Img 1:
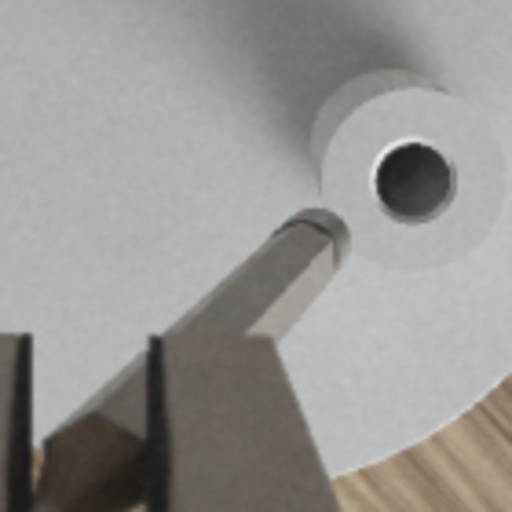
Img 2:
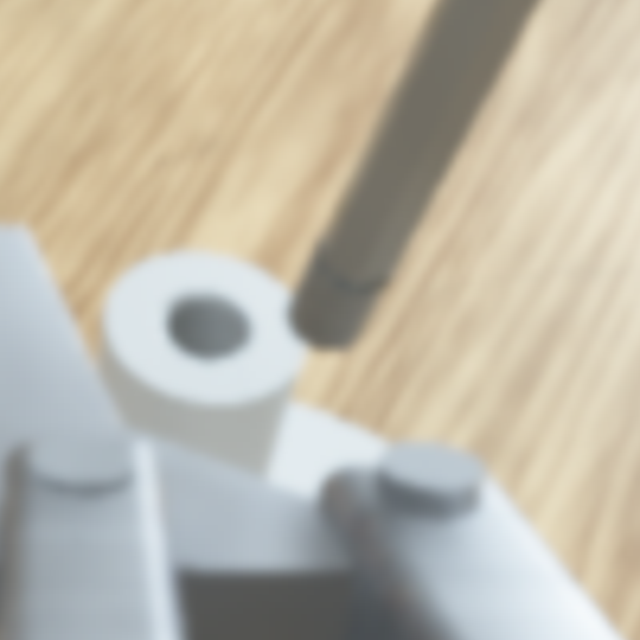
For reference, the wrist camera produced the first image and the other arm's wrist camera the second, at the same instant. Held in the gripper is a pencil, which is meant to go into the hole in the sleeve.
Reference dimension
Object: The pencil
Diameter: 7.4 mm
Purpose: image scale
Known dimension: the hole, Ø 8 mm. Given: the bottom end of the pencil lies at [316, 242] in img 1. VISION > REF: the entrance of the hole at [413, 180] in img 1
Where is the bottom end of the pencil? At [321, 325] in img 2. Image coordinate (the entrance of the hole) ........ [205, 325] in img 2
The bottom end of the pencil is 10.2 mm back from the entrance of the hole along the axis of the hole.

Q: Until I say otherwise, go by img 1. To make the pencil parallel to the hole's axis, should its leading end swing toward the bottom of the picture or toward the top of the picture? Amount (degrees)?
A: 1° down

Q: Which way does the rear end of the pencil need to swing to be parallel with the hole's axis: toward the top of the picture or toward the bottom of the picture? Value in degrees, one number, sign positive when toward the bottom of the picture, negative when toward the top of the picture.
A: -1

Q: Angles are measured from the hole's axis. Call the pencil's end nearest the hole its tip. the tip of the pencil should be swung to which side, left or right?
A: left

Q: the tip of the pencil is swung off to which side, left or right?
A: right

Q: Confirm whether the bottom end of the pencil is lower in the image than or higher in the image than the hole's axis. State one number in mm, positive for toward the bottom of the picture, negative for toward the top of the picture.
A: 5

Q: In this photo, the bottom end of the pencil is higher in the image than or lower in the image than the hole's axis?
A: lower

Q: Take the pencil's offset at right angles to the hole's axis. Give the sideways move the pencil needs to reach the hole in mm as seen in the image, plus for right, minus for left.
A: +11 mm

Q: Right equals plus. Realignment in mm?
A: 11 mm
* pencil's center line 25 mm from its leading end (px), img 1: [281, 277]
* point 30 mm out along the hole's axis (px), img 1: [437, 211]
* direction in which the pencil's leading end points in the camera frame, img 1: [0.23, -0.19, 0.96]
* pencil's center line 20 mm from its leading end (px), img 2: [385, 199]
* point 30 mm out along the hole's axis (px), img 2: [259, 103]
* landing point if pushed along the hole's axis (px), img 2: [300, 395]
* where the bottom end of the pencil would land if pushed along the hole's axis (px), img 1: [313, 230]
